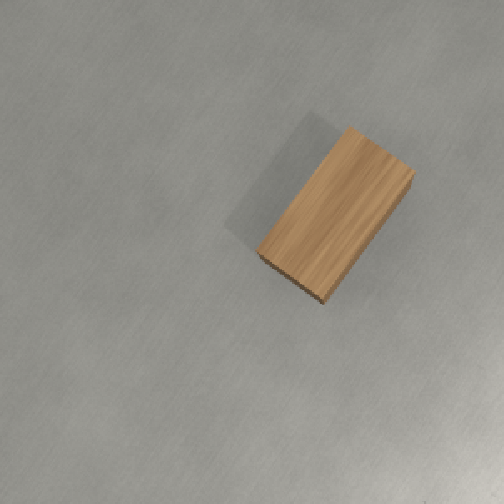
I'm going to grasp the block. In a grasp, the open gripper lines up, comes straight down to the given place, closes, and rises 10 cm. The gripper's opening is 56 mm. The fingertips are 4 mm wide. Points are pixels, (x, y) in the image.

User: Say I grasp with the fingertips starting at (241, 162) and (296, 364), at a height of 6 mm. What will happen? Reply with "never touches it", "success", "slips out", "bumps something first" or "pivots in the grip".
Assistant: slips out
